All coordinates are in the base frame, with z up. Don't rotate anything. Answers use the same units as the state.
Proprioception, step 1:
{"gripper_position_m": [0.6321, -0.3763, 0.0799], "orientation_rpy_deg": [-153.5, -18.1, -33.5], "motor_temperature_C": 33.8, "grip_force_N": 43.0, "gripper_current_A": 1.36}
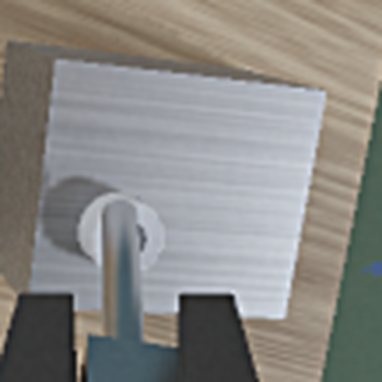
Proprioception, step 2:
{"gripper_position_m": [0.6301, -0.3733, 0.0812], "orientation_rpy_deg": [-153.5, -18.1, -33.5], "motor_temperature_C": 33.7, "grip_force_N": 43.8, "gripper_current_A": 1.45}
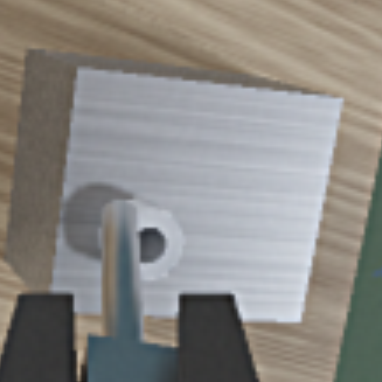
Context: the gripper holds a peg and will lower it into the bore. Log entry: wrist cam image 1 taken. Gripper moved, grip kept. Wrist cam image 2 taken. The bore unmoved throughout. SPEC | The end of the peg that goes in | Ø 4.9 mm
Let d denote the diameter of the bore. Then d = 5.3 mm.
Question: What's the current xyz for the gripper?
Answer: [0.6301, -0.3733, 0.0812]
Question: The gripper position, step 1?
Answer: [0.6321, -0.3763, 0.0799]
